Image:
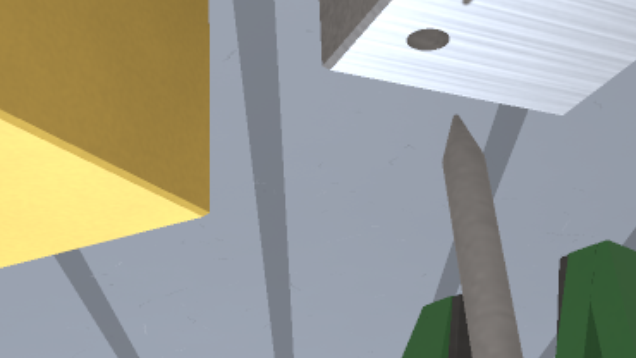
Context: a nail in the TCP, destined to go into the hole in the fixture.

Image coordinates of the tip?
(456, 116)
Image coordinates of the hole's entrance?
(428, 39)
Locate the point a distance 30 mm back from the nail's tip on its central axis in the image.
(495, 342)
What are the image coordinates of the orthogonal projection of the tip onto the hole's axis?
(434, 118)
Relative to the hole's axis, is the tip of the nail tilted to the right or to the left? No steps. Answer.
Left
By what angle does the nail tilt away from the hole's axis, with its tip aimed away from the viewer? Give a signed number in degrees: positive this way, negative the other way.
21
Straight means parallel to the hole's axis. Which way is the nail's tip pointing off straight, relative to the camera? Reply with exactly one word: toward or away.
away
